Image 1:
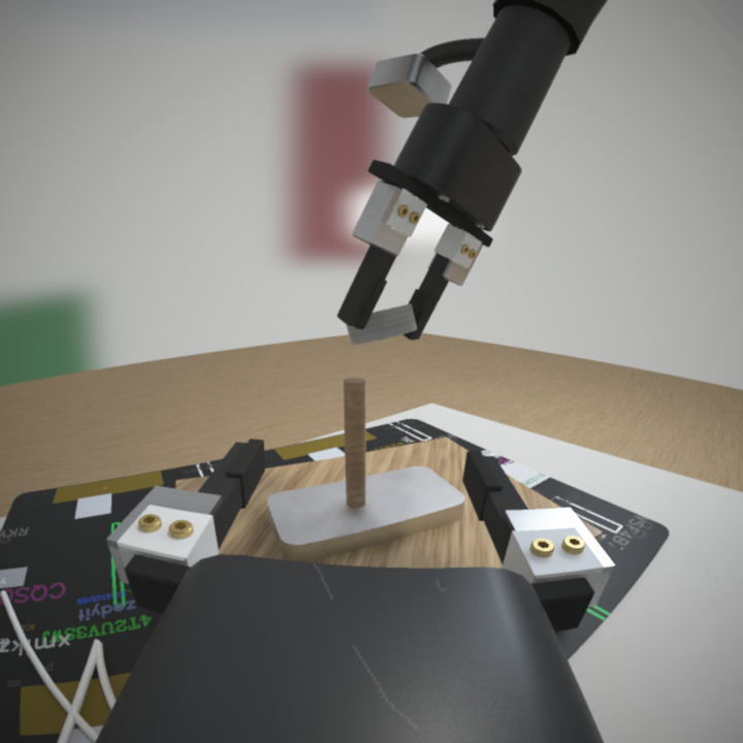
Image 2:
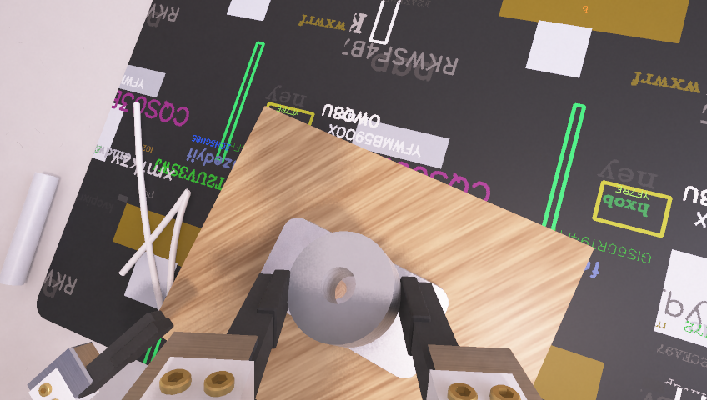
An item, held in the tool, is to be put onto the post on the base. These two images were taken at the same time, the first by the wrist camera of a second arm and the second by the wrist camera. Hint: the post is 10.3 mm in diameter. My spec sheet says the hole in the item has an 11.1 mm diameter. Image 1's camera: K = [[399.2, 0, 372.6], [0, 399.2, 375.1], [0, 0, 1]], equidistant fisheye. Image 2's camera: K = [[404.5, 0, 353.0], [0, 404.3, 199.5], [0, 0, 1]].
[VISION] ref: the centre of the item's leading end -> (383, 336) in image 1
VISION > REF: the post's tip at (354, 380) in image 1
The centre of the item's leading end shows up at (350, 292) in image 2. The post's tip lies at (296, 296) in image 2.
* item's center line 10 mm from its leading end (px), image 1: (379, 317)
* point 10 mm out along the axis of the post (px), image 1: (354, 359)
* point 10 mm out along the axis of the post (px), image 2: (287, 297)
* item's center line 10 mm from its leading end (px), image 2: (341, 286)
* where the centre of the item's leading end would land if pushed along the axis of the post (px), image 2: (360, 290)
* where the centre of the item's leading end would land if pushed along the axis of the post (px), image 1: (383, 370)

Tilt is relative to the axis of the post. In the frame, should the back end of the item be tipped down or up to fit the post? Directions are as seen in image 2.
down

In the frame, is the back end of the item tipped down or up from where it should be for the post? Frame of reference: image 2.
up

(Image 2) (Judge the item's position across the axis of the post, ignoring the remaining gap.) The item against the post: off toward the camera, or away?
toward the camera

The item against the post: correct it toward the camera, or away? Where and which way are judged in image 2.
away

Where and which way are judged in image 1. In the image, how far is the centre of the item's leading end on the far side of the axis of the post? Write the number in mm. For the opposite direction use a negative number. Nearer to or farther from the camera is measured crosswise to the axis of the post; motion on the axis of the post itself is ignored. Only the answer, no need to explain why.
20.8

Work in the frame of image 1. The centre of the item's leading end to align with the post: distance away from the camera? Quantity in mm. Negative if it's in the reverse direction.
-20.8
